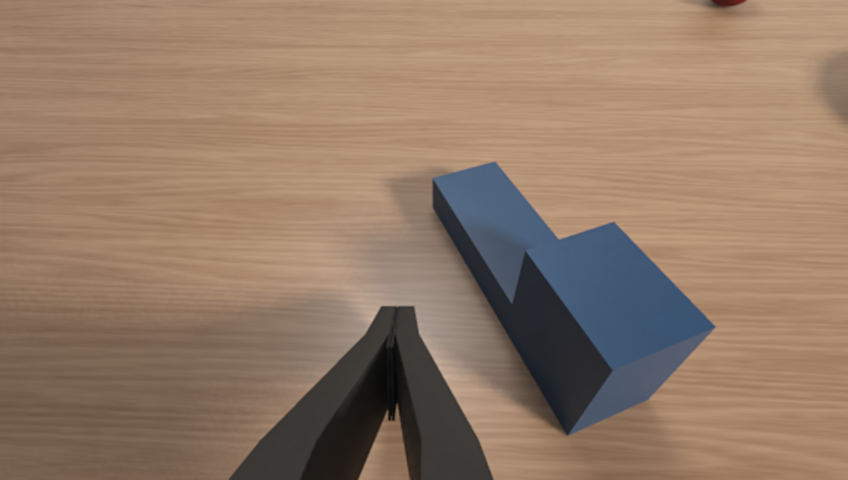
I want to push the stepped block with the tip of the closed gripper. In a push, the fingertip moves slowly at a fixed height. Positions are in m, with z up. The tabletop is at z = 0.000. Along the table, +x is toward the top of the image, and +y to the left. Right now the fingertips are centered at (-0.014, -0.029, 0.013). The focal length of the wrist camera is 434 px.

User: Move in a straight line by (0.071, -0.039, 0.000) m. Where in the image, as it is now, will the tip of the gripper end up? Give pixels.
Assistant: (494, 190)

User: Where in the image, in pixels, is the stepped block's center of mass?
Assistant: (546, 284)

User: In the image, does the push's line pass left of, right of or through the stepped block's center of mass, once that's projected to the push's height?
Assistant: Left of it

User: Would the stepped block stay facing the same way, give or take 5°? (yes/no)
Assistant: no
